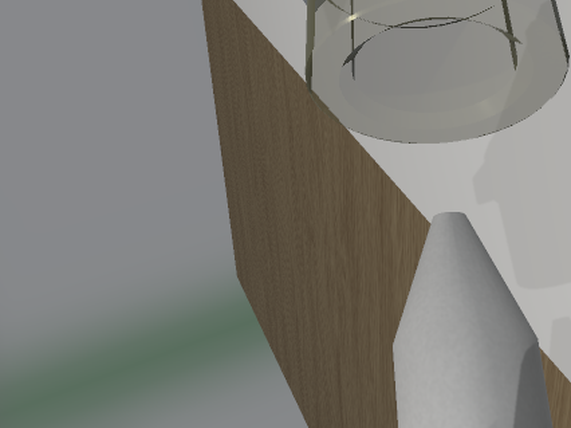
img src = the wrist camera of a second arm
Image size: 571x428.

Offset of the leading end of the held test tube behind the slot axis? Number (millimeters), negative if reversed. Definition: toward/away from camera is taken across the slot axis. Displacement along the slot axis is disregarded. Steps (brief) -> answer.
Tip at (449,216), slot at (434,80)
Gap along the axis ≈ 5.5 mm
Pushed straight in, it lands at (446,189)
Its miss has a component of 108.8 px away from the viewer
Scale that way ≈ 2.96 px/mm
Offset = 108.8 / 2.96 = 36.8 mm
=> 36.8
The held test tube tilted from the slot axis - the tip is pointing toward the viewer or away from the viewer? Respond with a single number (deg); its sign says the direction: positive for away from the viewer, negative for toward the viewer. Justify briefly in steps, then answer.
If it were straight, the held test tube would be seen about 66° from end-on
It's seen about 73° from end-on
Its tail end leans 73 - 66 = 7° away from the viewer, so its tip points toward the viewer
=> -7
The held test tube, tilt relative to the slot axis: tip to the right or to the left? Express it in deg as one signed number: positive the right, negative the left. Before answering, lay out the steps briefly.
Tip at (449,216)
30 mm back along its center line: (470,398)
If it were straight, that would be at (468,394)
The difference has a component of 2.2 px to the right
At about 6.33 px/mm, that's 2.2 / 6.33 = 0.3 mm
Its tail end leans asin(0.3 / 30) = 1° that way, so its tip points to the left
=> -1
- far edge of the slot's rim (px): (439,122)
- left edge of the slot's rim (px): (353,87)
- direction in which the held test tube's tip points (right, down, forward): [-0.01, -0.85, 0.53]
